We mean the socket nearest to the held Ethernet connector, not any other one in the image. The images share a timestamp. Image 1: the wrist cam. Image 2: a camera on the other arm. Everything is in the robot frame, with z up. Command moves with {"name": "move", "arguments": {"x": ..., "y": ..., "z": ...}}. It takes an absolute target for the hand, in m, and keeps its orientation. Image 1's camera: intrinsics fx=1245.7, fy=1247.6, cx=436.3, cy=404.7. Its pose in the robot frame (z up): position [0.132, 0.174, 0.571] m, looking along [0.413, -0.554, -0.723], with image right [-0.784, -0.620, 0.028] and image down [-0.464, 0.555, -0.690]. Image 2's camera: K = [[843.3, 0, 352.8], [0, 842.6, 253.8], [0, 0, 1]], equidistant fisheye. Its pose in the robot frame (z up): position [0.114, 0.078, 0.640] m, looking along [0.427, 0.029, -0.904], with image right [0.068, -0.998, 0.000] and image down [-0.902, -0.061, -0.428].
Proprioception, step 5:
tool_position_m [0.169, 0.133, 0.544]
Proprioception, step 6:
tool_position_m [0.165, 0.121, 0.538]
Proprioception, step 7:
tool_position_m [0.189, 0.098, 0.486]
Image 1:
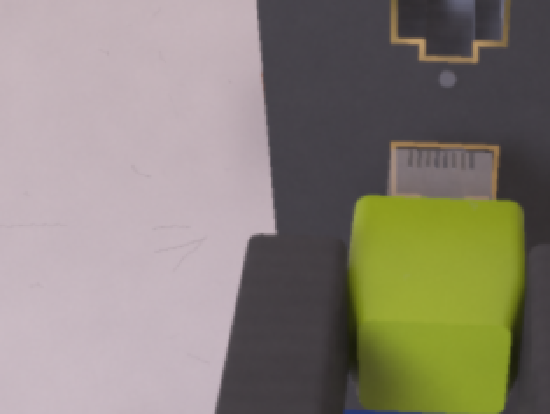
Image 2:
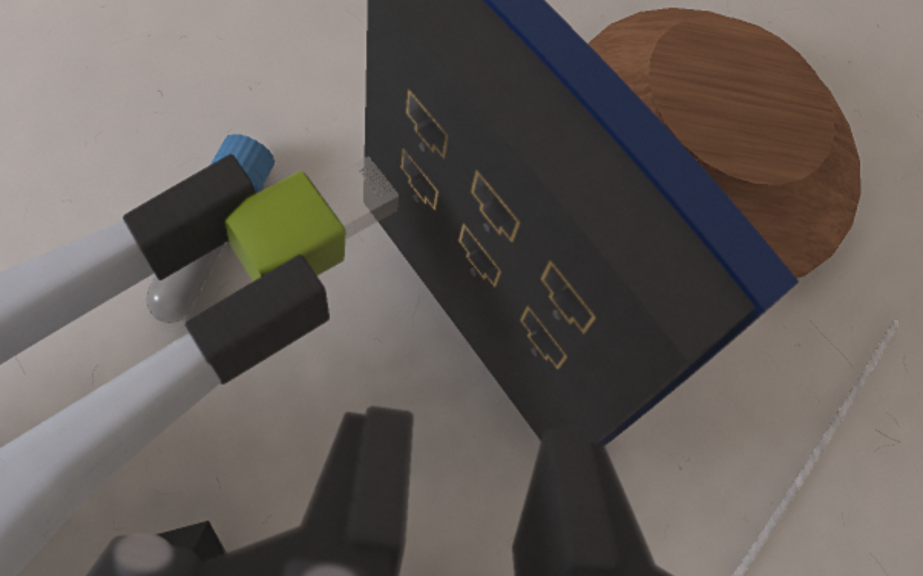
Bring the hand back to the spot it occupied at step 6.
{"name": "move", "arguments": {"x": 0.165, "y": 0.121, "z": 0.538}}

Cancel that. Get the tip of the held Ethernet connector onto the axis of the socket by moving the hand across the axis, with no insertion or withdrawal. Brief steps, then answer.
Now at [0.189, 0.098, 0.486]
Move by [0.000, 0.000, -0.007]
x: 0.189 + 0.000 = 0.189
y: 0.098 + 0.000 = 0.098
z: 0.486 - 0.007 = 0.479
So: {"name": "move", "arguments": {"x": 0.189, "y": 0.098, "z": 0.479}}
